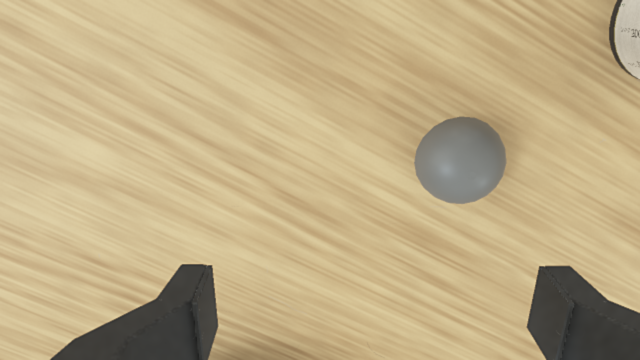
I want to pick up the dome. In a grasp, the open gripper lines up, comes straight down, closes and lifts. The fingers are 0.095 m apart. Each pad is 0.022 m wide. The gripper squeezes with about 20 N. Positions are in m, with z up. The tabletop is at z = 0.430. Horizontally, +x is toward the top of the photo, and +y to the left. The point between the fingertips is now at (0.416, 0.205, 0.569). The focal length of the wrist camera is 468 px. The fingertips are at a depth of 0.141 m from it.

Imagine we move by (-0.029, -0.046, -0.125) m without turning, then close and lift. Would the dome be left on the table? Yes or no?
Yes
